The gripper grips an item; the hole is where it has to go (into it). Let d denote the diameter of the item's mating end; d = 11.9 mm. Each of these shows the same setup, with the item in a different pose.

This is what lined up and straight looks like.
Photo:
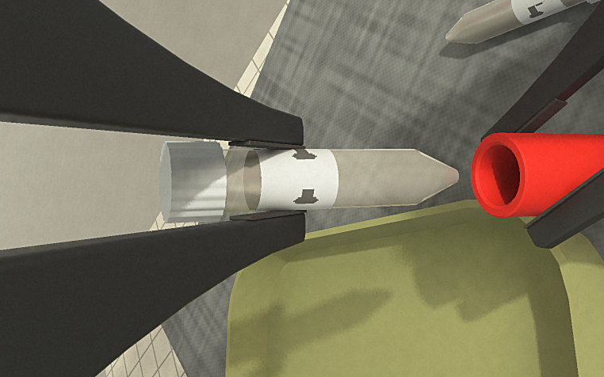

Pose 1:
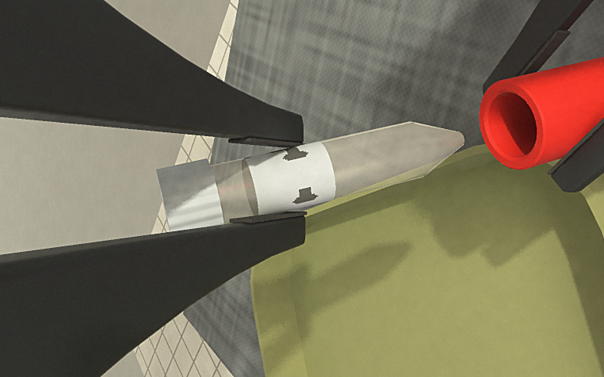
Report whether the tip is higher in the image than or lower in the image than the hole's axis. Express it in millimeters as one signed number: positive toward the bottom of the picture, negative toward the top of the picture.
0.0
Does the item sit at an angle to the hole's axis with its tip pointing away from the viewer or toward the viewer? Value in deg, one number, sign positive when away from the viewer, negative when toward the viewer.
-7.3
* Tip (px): (460, 138)
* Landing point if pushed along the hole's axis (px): (491, 130)
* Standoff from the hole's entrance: 8.4 mm

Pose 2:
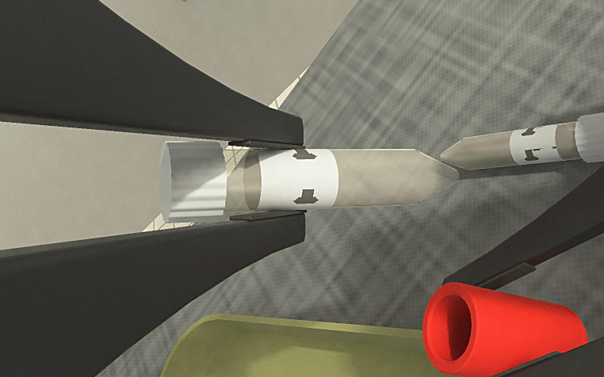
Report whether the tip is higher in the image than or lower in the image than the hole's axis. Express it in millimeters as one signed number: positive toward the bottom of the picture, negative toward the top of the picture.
-31.8
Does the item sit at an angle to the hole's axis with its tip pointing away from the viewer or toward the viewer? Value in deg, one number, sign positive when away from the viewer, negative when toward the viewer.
-0.4
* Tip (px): (454, 176)
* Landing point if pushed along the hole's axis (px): (474, 181)
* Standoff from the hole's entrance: 5.3 mm

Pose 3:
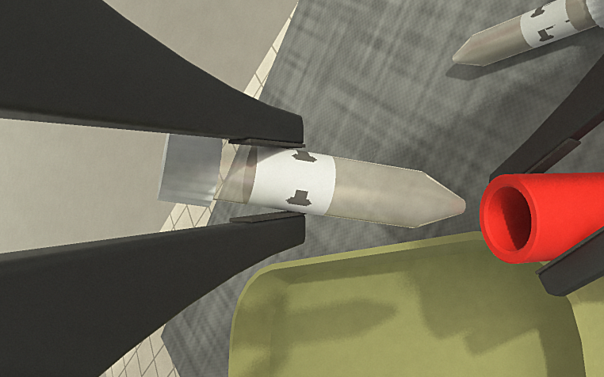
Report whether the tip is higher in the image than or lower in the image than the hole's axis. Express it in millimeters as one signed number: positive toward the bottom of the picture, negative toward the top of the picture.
-3.0
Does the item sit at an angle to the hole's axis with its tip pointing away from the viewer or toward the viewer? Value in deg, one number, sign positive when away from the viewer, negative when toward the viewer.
-4.5
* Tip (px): (462, 206)
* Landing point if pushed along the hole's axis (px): (500, 204)
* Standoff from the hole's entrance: 9.9 mm

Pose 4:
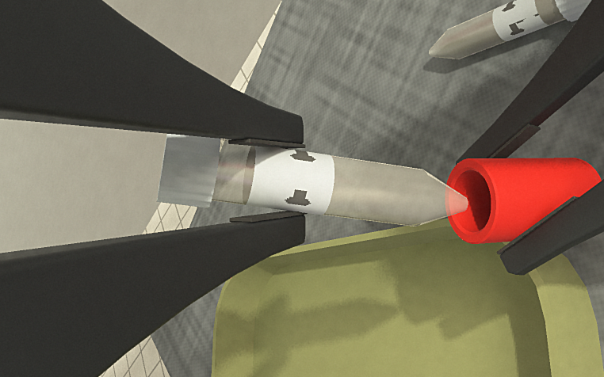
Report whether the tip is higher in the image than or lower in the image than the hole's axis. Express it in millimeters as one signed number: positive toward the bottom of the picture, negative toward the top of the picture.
0.6
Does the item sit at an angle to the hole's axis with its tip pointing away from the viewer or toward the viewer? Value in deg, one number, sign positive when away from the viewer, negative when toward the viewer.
-7.0
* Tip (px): (464, 204)
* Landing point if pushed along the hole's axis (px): (488, 203)
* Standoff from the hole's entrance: 6.2 mm

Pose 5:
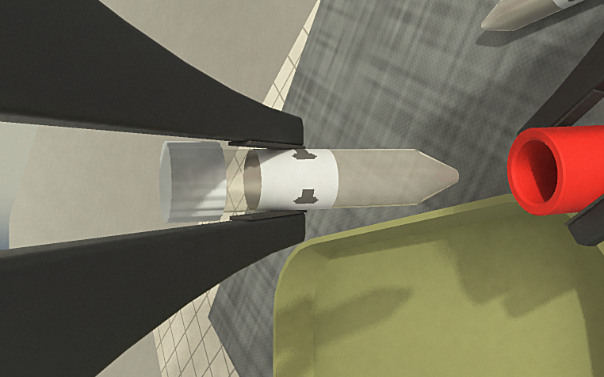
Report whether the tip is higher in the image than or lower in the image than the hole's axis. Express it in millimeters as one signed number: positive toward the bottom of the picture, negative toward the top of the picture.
-0.2
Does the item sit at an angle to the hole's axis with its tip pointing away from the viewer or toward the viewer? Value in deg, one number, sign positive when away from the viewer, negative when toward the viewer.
4.6
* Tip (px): (454, 176)
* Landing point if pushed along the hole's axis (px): (517, 171)
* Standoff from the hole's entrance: 15.9 mm

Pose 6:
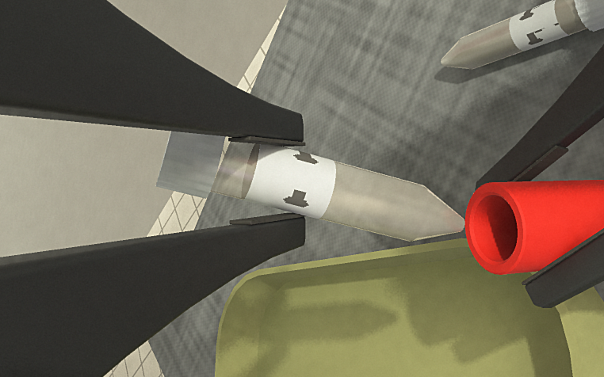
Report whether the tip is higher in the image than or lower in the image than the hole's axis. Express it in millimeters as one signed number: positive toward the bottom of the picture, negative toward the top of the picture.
-1.1
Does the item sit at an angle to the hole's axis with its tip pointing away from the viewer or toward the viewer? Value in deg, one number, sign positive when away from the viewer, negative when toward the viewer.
-5.5
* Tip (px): (460, 224)
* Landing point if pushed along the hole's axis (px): (483, 223)
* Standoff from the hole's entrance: 5.7 mm

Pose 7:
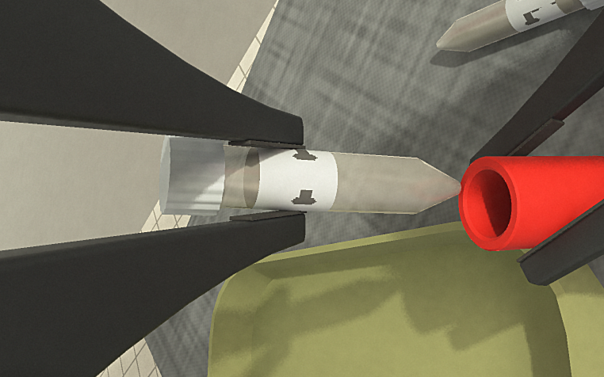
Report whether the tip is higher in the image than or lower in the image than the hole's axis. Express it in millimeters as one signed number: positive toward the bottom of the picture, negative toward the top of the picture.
-3.5
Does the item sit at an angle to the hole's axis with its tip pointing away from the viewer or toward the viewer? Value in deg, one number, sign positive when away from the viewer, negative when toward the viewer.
-1.2
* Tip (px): (457, 187)
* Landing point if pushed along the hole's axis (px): (458, 187)
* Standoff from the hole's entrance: 0.3 mm
